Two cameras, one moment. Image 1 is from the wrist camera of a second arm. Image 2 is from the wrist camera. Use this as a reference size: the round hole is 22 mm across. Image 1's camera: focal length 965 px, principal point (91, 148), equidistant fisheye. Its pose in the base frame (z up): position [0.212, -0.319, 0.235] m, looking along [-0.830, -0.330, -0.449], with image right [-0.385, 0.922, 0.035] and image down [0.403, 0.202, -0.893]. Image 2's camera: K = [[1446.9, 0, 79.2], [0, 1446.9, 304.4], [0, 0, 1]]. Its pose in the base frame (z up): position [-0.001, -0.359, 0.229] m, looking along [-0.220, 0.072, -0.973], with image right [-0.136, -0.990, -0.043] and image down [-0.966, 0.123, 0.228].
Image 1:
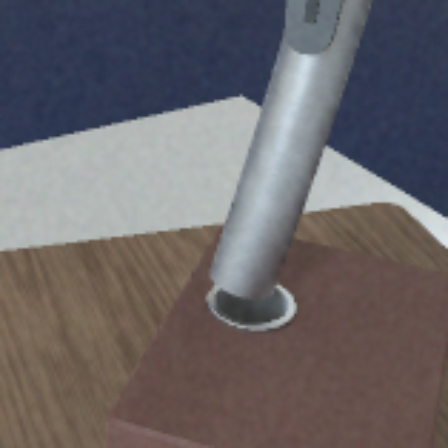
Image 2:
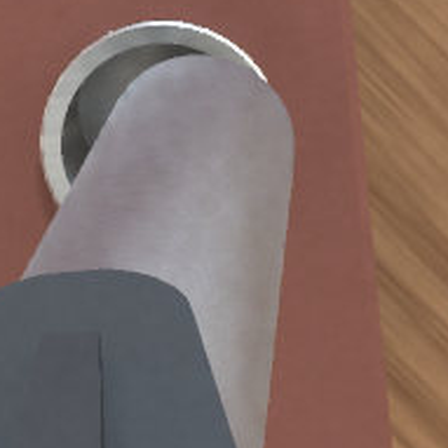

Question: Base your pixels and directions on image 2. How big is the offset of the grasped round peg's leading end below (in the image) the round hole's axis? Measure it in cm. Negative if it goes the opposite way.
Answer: -0.04
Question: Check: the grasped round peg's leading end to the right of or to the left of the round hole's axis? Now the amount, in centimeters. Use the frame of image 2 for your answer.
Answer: Right, 0.39 cm
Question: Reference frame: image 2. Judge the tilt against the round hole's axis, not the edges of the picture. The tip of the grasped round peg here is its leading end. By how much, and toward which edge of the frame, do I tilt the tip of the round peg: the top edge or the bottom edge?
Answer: 10.0° toward the bottom edge
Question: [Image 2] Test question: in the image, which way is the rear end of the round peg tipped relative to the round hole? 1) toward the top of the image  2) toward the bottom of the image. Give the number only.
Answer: 2
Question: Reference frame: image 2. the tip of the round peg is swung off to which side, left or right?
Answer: right
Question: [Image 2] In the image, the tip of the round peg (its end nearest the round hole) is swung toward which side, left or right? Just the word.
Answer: right
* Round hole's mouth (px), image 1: (252, 301)
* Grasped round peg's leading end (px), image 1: (241, 281)
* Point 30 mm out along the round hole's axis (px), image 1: (264, 213)
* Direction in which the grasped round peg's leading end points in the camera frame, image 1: [-0.23, 0.90, 0.36]
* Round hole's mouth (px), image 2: (161, 145)
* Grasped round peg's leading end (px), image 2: (199, 148)
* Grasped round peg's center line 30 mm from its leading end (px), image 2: (167, 249)
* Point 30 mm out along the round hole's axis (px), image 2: (165, 185)
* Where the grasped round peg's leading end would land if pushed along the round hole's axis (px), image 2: (197, 141)
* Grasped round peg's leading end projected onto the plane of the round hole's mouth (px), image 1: (239, 297)
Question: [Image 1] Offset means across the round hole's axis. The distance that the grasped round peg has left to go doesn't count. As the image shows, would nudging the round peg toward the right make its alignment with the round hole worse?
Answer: No
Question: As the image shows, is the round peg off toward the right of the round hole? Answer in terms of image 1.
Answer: No
